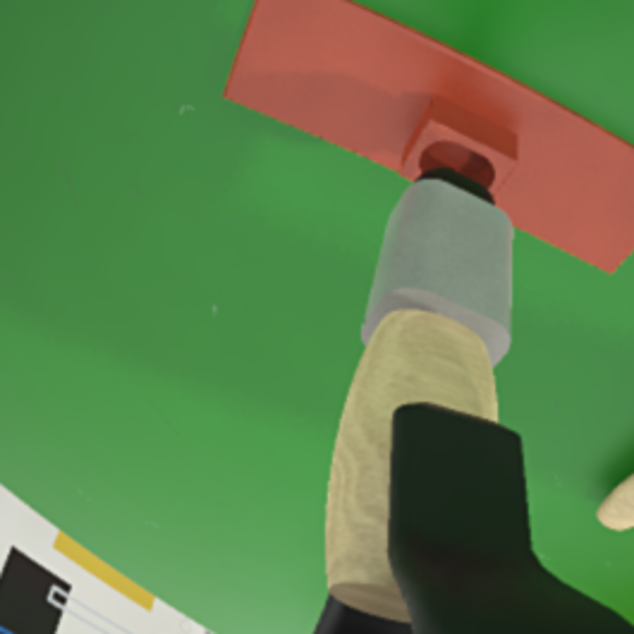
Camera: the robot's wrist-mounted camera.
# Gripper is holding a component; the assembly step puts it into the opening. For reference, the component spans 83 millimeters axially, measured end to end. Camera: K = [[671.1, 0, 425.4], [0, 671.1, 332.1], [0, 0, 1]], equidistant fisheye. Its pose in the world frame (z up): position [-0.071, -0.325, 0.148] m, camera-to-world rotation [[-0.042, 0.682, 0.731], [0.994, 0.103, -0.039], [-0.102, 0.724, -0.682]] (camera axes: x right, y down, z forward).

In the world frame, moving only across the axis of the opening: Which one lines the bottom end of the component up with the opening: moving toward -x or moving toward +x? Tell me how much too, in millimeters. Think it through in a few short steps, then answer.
Move to the right ≈ 0.0 mm, along [0.03, 1.00, 0.00]
Move further from the camera ≈ 6.0 mm, along [1.00, -0.03, 0.00]
x: 0.0 × 0.03 + 6.0 × 1.0 = 6.0 mm
So: 6.0 mm +x

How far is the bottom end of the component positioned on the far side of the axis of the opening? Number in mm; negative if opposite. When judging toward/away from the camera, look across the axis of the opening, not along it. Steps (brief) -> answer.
Leading end at (453, 196), opening at (457, 169)
Gap along the axis ≈ 19.6 mm
Pushed straight in, it lands at (459, 147)
Its miss has a component of 22.1 px nearer to the camera
Scale that way ≈ 3.71 px/mm
Offset = 22.1 / 3.71 = 6.0 mm
So: -6.0

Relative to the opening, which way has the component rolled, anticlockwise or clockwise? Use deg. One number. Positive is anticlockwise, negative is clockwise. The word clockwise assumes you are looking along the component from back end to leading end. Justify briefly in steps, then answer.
Across its leading end, its midline runs from (417, 179) to (488, 213)
Matched to the opening, that would run from (417, 179) to (489, 213)
So it's rolled about 1° clockwise
So: -1

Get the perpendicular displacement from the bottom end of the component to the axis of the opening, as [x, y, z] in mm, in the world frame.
[6.0, -0.2, 0.0]

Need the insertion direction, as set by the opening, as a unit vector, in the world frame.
[0.00, 0.00, -1.00]

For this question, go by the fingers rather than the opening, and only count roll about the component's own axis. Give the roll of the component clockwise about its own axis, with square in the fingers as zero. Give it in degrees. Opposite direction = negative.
1

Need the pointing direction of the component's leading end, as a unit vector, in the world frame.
[0.00, 0.00, -1.00]

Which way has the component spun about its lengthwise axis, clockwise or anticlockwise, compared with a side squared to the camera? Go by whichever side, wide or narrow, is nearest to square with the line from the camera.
Clockwise

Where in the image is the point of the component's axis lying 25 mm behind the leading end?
(443, 279)

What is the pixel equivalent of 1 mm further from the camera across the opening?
3.6

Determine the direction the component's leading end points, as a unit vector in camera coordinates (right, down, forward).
[0.11, -0.72, 0.68]

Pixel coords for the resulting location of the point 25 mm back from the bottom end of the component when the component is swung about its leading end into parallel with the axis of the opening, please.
(443, 279)

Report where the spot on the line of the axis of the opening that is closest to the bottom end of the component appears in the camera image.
(450, 220)
